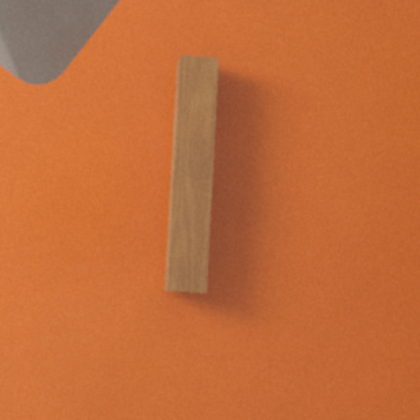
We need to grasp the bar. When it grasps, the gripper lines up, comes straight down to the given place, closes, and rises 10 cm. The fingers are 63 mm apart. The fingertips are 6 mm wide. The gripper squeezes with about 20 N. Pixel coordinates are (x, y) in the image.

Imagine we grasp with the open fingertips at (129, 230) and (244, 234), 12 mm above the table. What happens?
It's held firmly, and lifts cleanly.
